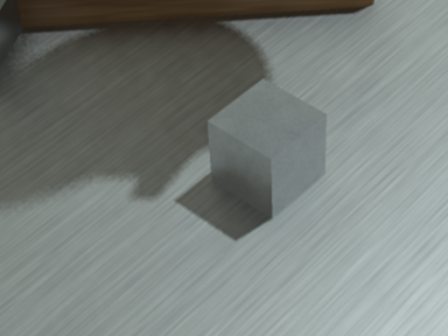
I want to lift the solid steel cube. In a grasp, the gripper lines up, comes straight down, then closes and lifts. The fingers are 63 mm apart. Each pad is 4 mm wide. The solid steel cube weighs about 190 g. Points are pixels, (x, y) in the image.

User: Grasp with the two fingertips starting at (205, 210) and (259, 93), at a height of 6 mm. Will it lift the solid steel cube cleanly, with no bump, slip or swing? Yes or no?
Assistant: No
